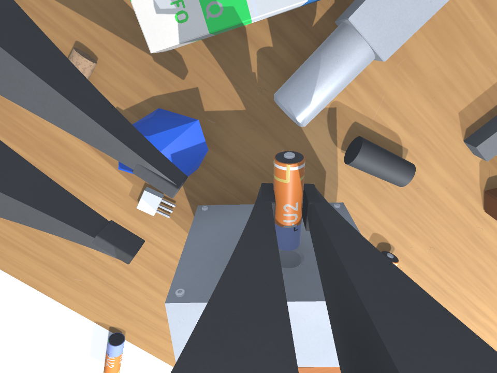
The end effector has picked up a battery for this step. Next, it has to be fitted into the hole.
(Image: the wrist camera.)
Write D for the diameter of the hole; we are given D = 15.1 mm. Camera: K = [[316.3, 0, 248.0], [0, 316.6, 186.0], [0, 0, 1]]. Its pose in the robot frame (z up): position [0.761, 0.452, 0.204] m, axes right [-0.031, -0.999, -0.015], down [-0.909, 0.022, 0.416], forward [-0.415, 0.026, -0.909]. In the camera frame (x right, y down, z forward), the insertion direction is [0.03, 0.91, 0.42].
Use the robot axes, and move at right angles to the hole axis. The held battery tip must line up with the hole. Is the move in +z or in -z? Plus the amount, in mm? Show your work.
Move right ≈ 0.3 mm, along [0.00, -0.99, 0.11]
Move away from the camera ≈ -9.2 mm, along [0.00, -0.11, -0.99]
z: 0.3 × 0.11 + -9.2 × -0.99 = 9.1 mm
So: +z, 9.1 mm

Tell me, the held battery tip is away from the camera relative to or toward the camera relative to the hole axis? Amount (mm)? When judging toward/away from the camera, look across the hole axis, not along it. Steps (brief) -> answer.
Tip at (286, 242), hole at (287, 257)
Gap along the axis ≈ 2.7 mm
Pushed straight in, it lands at (286, 246)
Its miss has a component of 10.6 px away from the camera
Scale that way ≈ 1.15 px/mm
Offset = 10.6 / 1.15 = 9.2 mm
So: away, 9.2 mm

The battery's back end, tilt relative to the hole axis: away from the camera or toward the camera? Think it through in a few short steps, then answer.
If it were straight, the battery would be seen about 56° from end-on
It's seen about 50° from end-on
Its back end leans 56 - 50 = 6° toward the camera, so its tip points away from the camera
So: toward

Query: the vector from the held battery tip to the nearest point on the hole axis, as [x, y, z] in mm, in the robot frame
[0.0, 0.7, 9.2]

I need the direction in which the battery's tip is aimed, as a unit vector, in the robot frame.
[-1.00, -0.01, -0.10]

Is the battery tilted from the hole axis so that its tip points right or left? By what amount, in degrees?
0°

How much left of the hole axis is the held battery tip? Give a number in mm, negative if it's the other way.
0.3
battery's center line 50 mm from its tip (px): (289, 156)
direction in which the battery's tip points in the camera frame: [0.04, 0.86, 0.50]
